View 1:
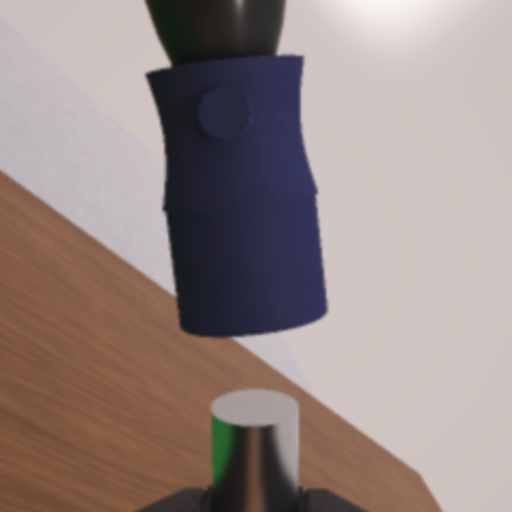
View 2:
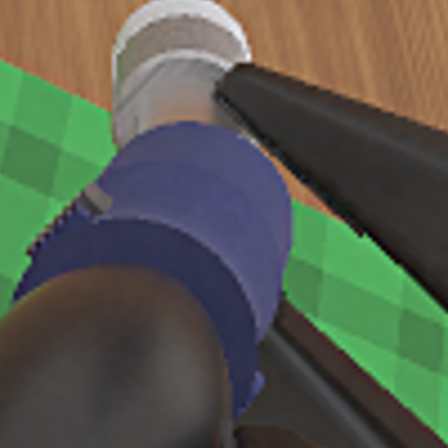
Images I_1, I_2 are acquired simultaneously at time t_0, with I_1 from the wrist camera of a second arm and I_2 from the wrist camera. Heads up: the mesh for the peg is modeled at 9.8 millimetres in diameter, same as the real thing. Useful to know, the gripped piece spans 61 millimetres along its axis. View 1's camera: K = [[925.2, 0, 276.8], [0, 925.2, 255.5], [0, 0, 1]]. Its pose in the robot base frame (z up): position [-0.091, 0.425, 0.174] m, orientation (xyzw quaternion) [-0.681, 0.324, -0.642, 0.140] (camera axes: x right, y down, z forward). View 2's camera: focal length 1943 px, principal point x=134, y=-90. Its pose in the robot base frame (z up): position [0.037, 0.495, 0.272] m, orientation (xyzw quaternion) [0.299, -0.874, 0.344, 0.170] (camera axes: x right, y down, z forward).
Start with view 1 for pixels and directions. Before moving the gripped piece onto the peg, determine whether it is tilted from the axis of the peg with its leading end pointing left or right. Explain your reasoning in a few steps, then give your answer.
Leading end at x=254, y=320
30 mm back along its center line: x=221, y=38
If it were straight, that would be at x=253, y=35
The difference has a component of 32.3 px left
At about 9.82 px/mm, that's 32.3 / 9.82 = 3.3 mm
Its rear end leans asin(3.3 / 30) = 6° that way, so its leading end points right
Answer: Right

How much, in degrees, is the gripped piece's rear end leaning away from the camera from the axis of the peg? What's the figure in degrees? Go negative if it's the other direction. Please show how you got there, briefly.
If it were straight, the gripped piece would be seen about 71° from end-on
It's seen about 79° from end-on
Its rear end leans 79 - 71 = 8° farther from the camera, so its leading end points closer to the camera
Answer: 8

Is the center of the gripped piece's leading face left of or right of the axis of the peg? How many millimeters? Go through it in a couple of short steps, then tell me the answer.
Leading end at x=254, y=320, peg at x=254, y=406
Gap along the axis ≈ 10.1 mm
Pushed straight on, it lands at x=254, y=406
Its miss has a component of 0.0 px right
Scale that way ≈ 9.02 px/mm
Offset = 0.0 / 9.02 = 0.0 mm
Answer: 0.0 mm
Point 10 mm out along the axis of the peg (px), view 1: x=254, y=321
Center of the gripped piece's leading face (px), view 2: x=193, y=220
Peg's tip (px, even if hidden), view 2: x=191, y=185
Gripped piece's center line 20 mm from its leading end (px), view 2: x=150, y=305
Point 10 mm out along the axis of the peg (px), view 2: x=194, y=221
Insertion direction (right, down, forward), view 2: [0.00, -0.14, 0.99]
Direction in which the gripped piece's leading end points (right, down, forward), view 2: [0.18, -0.14, 0.97]
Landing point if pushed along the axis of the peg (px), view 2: x=190, y=183
